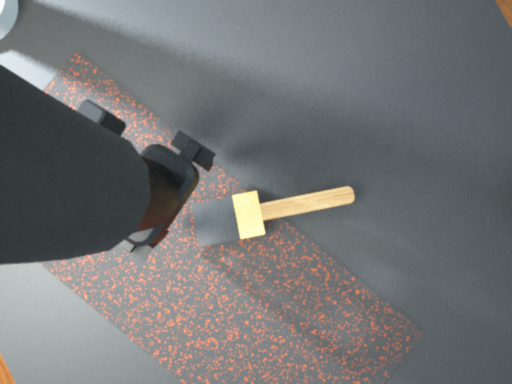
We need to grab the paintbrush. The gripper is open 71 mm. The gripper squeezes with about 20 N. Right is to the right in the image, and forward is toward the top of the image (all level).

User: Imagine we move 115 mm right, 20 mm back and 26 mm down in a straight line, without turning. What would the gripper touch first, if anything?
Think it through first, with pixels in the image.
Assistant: Path of the gripper's tip: (183, 197) to (294, 215)
Height above the table: 26 mm to 0 mm
After 66 mm, a finger hits the paintbrush at (232, 240).
Answer: The paintbrush
